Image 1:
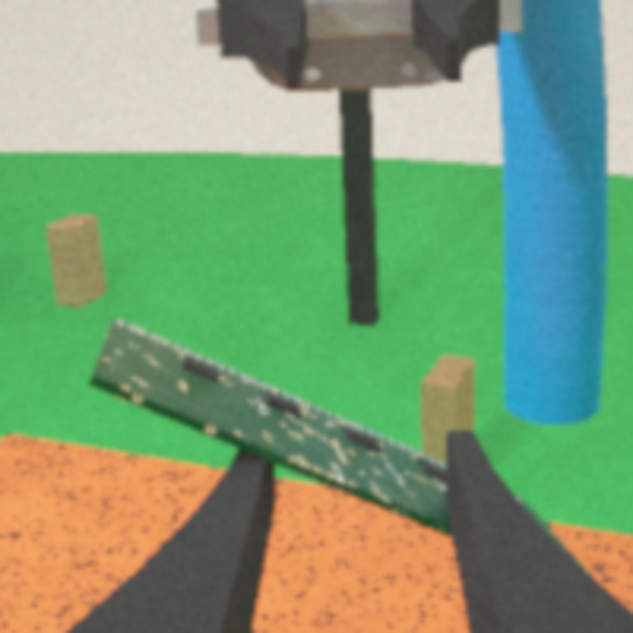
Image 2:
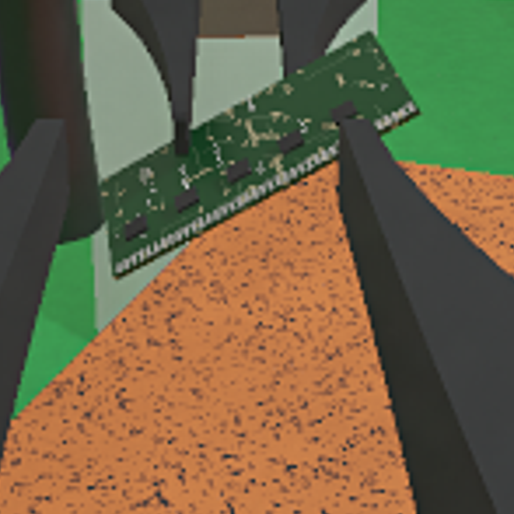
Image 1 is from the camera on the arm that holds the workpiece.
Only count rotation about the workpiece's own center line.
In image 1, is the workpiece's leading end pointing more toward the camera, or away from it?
away
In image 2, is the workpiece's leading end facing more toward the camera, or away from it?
toward
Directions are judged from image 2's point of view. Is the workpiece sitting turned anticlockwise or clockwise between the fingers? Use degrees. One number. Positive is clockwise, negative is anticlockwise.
-26.6
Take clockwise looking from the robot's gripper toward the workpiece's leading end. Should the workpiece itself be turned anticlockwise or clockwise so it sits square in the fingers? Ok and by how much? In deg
26.6° anticlockwise
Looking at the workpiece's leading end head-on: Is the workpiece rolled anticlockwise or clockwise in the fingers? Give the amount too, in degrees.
26.6° anticlockwise
